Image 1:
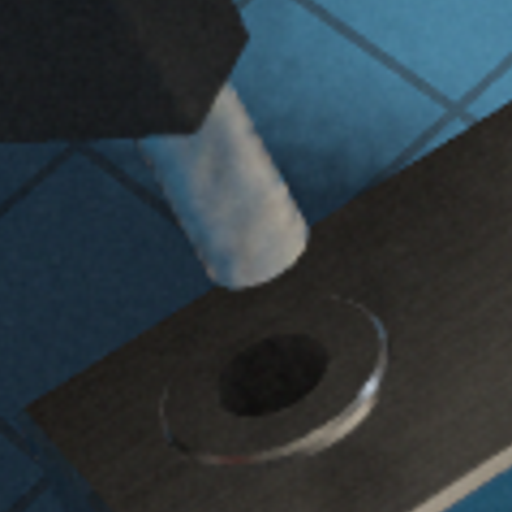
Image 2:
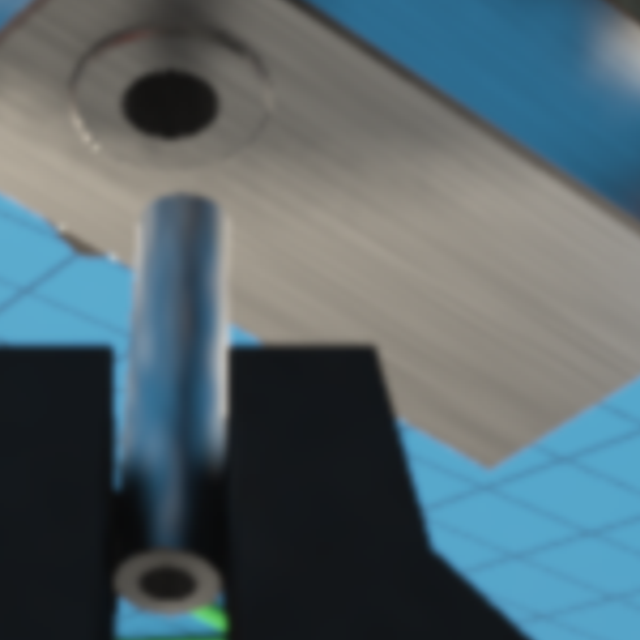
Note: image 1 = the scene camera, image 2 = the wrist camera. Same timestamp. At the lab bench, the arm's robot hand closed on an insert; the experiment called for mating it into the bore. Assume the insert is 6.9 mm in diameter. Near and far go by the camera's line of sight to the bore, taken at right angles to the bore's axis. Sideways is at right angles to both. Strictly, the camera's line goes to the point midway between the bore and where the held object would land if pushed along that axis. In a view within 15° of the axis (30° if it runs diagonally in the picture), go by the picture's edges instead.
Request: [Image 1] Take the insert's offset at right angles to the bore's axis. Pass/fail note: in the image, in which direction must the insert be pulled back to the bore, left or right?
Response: Left
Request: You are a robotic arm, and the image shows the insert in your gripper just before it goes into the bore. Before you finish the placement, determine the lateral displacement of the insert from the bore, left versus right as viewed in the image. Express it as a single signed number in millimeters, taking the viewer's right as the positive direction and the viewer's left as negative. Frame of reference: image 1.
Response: +2.5 mm
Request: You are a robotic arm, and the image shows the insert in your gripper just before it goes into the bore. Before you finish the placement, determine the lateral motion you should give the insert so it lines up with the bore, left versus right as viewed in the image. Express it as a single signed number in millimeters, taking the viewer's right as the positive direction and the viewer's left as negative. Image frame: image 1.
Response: -2.5 mm
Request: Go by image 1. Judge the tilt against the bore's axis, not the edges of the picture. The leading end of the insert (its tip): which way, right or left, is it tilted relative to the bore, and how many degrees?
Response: Right, 3°
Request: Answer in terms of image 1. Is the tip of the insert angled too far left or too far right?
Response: Too far right
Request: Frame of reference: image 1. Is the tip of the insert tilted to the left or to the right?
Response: The tip is tilted to the right.
